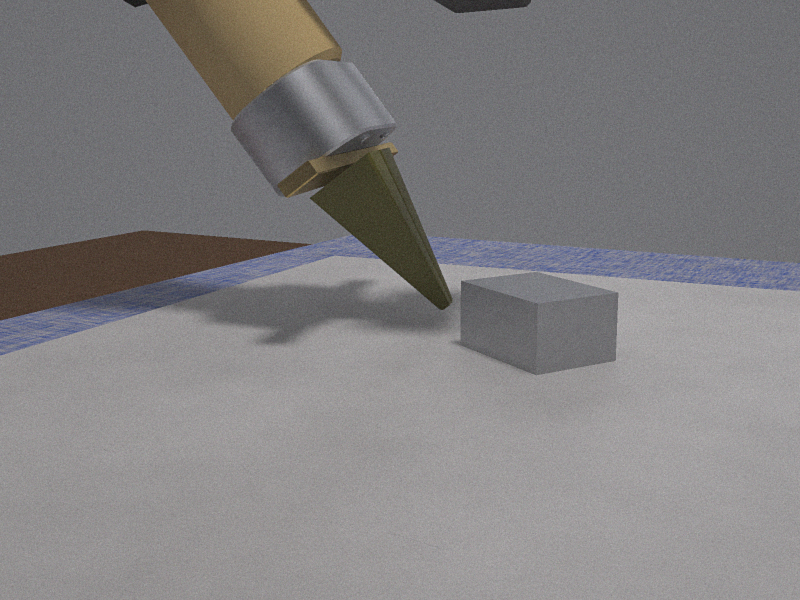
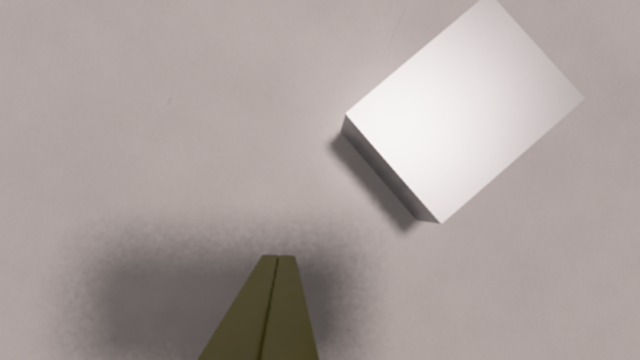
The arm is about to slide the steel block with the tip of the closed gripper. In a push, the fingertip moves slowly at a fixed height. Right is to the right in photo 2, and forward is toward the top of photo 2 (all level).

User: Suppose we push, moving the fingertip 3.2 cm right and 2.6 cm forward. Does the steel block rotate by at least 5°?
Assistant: No

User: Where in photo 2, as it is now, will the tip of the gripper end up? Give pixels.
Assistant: (392, 163)
